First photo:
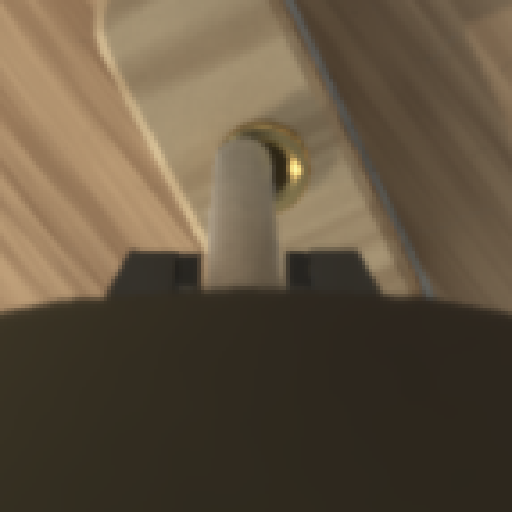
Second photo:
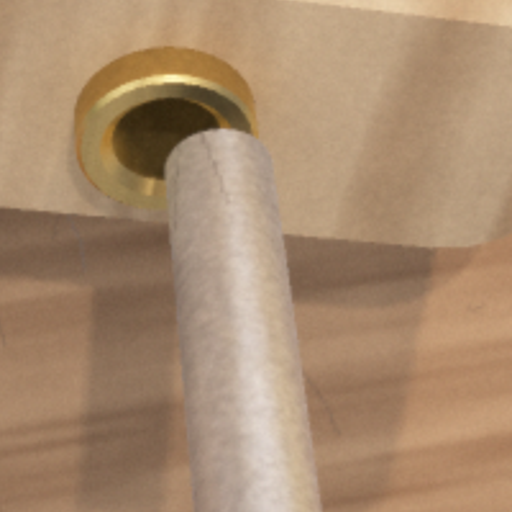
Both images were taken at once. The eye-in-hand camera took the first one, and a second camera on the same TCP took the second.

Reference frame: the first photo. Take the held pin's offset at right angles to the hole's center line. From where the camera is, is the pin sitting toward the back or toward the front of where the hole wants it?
front
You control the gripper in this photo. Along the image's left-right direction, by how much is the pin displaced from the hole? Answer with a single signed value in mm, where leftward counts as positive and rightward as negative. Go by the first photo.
+3.0 mm
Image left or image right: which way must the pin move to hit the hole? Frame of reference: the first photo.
Image right
